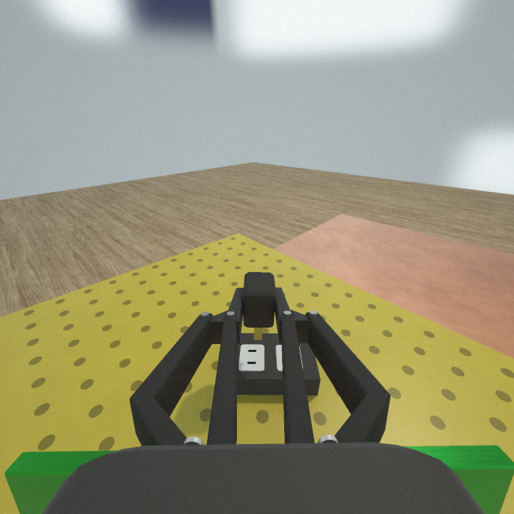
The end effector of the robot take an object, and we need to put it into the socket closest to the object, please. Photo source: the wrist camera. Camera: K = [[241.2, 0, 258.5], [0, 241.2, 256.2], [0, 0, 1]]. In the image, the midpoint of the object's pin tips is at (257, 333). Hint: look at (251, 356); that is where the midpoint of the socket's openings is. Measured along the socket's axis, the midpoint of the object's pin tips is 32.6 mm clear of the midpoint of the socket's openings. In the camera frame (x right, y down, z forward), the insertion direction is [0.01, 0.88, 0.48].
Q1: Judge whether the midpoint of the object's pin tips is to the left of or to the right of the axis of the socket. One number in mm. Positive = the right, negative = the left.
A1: 5.5
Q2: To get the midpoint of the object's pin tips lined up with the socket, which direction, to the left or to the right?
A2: Left
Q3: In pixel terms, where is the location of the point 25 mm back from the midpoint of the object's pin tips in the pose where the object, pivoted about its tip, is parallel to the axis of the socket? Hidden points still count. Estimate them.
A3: (257, 309)
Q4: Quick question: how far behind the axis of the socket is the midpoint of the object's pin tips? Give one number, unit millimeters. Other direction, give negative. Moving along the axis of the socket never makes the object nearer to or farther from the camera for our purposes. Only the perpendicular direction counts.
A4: -3.7
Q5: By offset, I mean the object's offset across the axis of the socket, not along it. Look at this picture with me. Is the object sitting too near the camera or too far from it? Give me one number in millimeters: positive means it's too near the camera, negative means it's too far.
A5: +3.7 mm
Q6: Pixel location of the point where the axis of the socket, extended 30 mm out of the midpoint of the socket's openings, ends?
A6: (251, 332)
